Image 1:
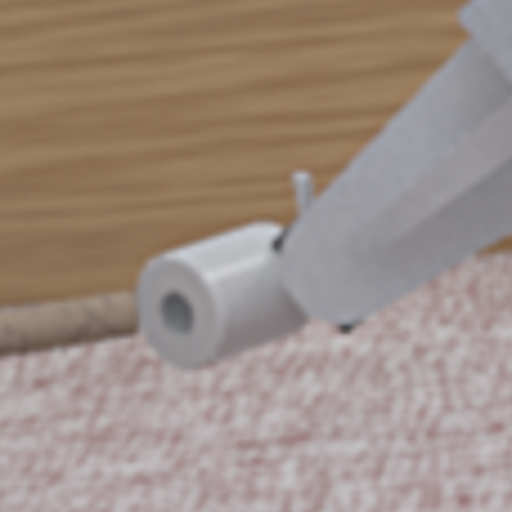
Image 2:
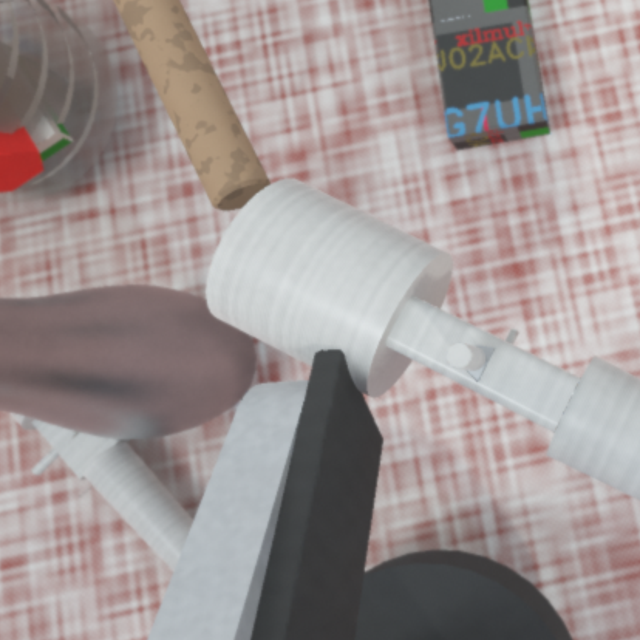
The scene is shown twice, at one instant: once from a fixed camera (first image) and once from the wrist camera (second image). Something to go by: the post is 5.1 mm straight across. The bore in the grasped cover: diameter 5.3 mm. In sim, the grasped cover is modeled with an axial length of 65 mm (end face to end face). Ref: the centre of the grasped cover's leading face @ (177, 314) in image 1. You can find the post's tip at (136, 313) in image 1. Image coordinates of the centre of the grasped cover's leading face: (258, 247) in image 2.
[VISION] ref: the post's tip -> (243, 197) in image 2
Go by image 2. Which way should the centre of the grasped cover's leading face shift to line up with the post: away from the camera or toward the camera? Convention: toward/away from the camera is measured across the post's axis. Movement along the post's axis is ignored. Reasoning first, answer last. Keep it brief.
Image 2: leading end at (258, 247), post at (243, 197)
Image 1: leading end at (177, 314), post at (136, 313)
Let g be the gap along the axis, d the offset away from image 2's camera, and s the offset to the right in image 2
s ≈ -0.7 mm
In image 2 it looks 4.4 mm out along the axis: 0.93 g + 0.37 d = 4.4
In image 1 it looks 0.9 mm across the axis (down is positive): 1.0 d + 0.08 s = 0.9
Solving: g = 4.4 mm, d = 1.0 mm
So: Toward
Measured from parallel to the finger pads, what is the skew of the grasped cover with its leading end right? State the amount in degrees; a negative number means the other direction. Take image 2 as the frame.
-60
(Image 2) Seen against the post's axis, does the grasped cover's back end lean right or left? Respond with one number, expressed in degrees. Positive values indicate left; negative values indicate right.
-33
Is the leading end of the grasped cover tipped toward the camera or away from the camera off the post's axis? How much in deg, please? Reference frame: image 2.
Away, 12°
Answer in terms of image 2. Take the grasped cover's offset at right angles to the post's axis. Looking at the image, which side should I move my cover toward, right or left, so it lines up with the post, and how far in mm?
Right, 0.7 mm
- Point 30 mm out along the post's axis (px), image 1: (400, 268)
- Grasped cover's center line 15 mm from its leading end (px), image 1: (271, 281)
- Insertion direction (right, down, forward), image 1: [-0.95, 0.14, -0.27]
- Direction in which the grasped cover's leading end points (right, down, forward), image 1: [-0.62, 0.16, -0.77]
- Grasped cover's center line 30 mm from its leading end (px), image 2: (570, 404)
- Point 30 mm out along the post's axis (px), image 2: (400, 517)
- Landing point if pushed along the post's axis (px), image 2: (237, 204)
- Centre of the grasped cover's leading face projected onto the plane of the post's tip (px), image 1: (138, 320)
